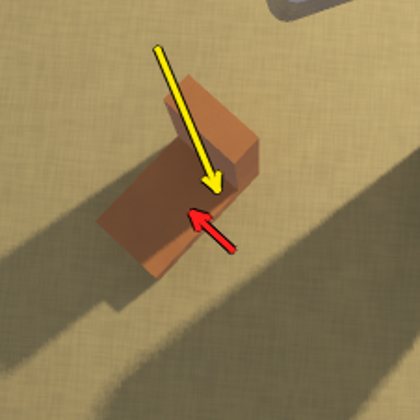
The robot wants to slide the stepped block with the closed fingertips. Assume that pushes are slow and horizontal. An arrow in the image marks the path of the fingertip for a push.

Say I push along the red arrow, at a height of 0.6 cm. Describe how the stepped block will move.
It slides, and turns clockwise by about 20° (seen from above).
